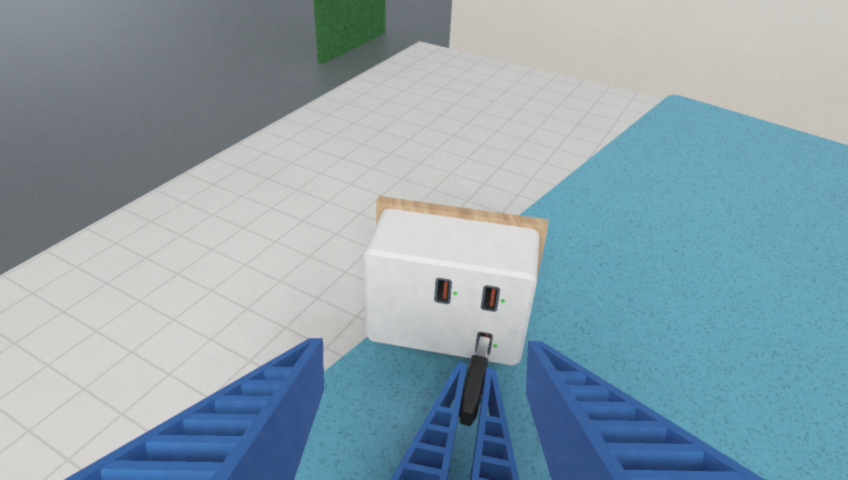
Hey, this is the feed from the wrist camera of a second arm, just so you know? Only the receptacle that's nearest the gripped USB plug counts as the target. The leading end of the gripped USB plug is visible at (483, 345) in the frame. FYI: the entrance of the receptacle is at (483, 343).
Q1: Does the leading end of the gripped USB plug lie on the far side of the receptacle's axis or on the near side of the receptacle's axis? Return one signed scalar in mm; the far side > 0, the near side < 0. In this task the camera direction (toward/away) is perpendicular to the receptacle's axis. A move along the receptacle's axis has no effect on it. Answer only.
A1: 0
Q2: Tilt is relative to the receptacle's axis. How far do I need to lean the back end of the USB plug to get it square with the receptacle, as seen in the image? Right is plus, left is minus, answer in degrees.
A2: 3°
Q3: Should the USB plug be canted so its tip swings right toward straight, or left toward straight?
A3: Left
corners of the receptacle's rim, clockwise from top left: (479, 333), (490, 334), (487, 353), (477, 351)
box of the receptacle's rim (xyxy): [477, 333, 490, 353]
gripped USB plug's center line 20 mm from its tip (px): (475, 379)
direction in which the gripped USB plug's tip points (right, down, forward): [0.25, -0.59, 0.77]
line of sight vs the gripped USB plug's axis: 48°
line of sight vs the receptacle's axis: 47°
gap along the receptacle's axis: 2 mm
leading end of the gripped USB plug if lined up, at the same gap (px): (483, 346)
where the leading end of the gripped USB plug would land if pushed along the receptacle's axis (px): (483, 343)
